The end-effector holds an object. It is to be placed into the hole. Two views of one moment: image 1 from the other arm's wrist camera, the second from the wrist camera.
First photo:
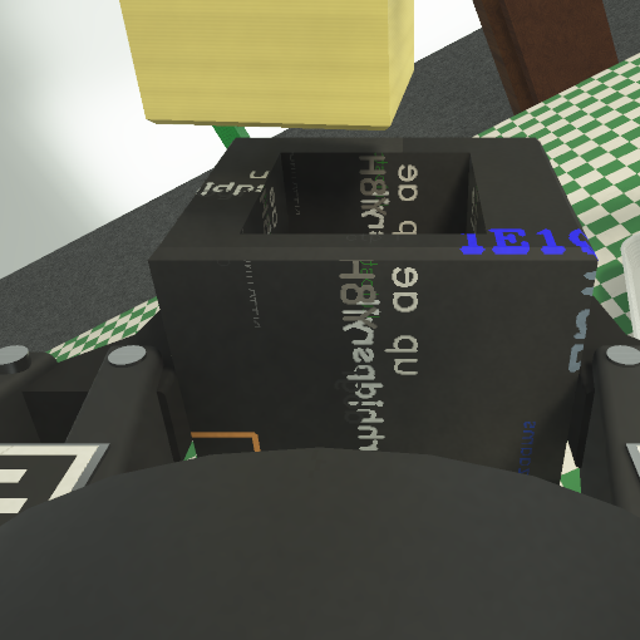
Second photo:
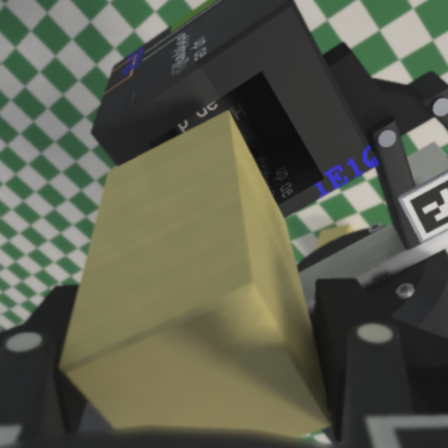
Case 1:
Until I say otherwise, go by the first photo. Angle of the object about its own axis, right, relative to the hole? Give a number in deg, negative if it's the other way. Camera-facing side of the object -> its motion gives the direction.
-5
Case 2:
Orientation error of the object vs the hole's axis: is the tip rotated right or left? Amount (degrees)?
0 degrees
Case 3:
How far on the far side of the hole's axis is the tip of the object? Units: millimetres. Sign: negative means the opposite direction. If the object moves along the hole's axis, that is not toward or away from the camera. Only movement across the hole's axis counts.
+3.8
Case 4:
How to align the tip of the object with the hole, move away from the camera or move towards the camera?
Towards
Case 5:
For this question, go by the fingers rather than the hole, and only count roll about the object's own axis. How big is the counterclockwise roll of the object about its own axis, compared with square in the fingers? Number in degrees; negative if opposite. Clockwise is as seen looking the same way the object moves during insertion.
+25
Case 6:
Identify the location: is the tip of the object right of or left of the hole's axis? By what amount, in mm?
9.1 mm left
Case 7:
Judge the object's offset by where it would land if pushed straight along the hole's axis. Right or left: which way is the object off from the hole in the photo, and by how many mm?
Left, 9.1 mm
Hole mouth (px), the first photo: (370, 187)
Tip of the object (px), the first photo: (296, 96)
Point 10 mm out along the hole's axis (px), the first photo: (367, 115)
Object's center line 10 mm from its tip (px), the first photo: (288, 14)
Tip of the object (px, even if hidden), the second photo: (199, 195)
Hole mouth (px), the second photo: (239, 161)
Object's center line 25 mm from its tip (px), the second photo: (201, 254)
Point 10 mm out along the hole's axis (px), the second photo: (241, 179)
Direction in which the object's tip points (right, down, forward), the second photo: [-0.06, -0.59, 0.80]
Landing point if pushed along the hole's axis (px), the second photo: (199, 173)
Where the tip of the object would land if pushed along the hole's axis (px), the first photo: (304, 180)
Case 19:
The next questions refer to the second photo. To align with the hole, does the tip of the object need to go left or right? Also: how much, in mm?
9.7 mm right
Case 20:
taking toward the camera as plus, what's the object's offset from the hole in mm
-2.1 mm
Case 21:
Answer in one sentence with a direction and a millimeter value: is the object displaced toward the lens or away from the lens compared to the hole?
It is displaced 2.1 mm away from the lens.
